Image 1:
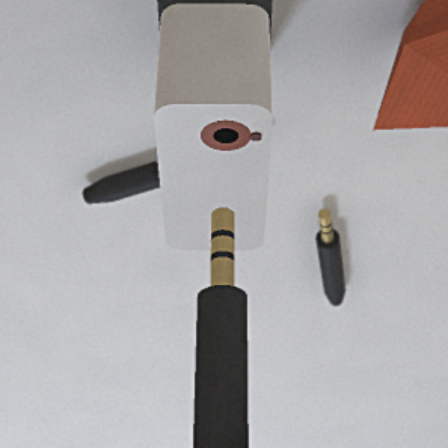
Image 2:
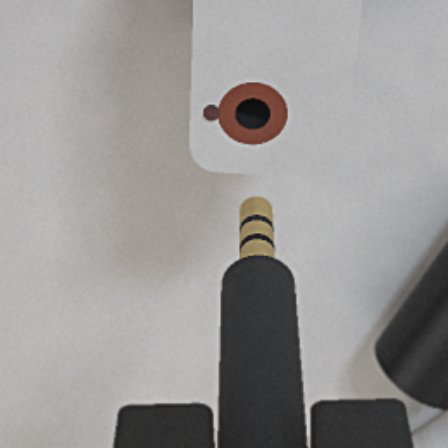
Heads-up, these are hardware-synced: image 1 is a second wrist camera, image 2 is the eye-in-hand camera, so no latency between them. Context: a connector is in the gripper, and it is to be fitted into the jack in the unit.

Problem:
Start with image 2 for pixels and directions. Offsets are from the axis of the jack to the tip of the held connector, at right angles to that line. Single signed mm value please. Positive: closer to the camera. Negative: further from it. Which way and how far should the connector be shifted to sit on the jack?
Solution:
3.0
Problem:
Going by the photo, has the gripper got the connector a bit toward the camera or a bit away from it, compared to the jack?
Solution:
A bit away from the camera, 3.0 mm.
